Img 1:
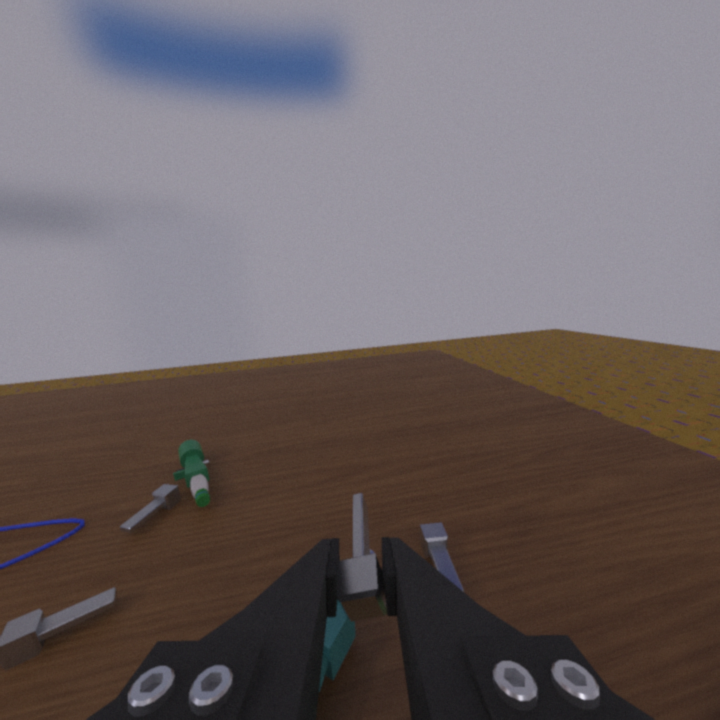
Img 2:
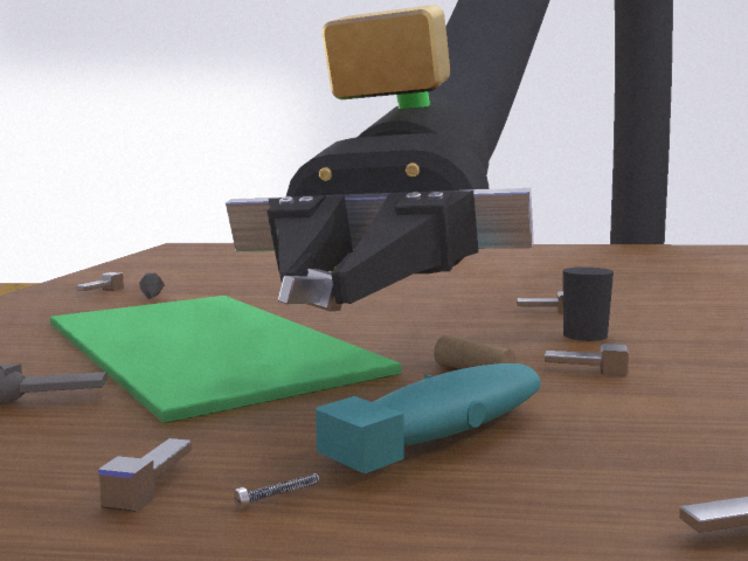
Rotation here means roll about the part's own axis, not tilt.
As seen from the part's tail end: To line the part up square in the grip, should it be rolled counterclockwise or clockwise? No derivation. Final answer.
Clockwise
